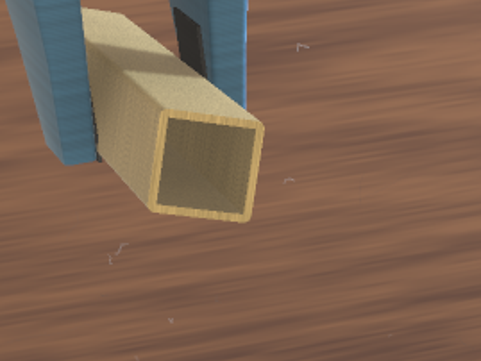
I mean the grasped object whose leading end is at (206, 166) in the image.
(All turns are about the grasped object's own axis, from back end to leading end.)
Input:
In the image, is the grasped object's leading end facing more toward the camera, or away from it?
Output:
Toward
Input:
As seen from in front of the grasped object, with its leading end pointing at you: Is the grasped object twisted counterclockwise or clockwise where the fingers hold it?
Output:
Clockwise
